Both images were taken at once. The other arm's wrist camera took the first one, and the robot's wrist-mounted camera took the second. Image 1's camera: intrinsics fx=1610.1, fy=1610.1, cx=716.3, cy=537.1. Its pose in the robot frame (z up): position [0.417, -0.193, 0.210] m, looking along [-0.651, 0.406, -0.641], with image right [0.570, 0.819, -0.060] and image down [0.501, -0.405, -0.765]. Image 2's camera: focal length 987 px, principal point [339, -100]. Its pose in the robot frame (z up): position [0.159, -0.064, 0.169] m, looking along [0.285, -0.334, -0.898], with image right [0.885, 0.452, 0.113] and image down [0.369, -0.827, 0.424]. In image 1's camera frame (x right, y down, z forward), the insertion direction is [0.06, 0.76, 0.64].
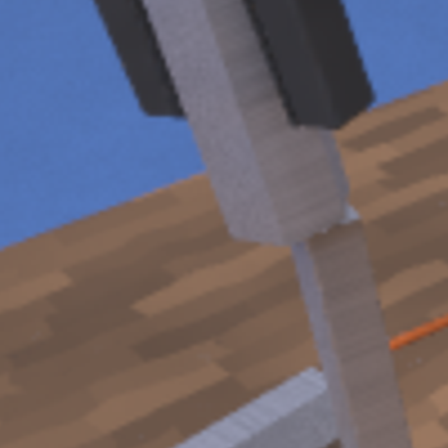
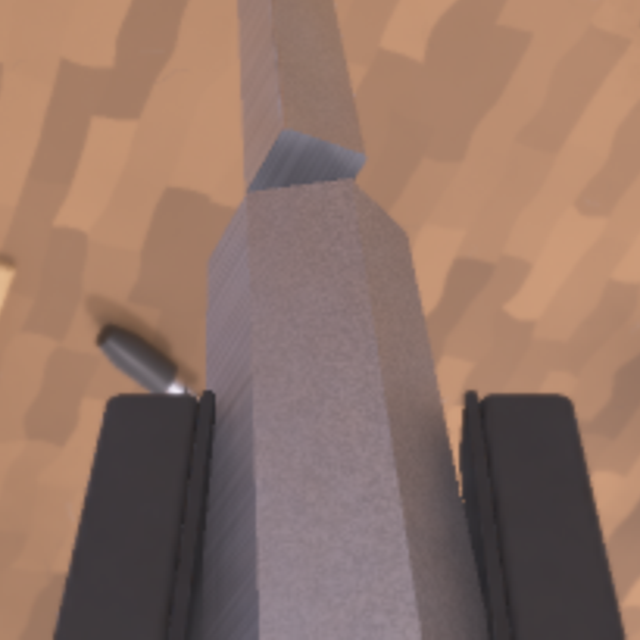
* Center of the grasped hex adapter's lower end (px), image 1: [291, 212]
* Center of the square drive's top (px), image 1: [321, 215]
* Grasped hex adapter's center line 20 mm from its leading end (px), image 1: [251, 92]
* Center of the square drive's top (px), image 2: [305, 177]
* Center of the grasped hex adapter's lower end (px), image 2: [307, 245]
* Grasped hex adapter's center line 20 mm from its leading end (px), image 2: [326, 439]
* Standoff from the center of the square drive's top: 3.3 mm
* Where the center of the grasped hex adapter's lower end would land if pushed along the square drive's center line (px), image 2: [304, 221]
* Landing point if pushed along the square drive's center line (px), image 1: [296, 232]
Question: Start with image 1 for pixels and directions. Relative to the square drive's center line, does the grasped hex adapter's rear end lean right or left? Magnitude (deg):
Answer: 3.7° left
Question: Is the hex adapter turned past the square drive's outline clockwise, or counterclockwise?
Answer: counterclockwise
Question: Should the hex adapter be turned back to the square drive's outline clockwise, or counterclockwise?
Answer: clockwise
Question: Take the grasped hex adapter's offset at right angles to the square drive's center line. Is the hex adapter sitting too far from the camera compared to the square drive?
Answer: No
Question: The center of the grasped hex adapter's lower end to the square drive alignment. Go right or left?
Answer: Right
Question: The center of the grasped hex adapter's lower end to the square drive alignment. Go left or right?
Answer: Right
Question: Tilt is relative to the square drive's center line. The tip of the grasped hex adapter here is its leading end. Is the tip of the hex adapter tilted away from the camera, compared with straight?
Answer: Yes
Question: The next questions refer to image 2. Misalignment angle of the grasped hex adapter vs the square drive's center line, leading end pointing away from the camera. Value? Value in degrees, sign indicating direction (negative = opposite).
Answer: -4.6
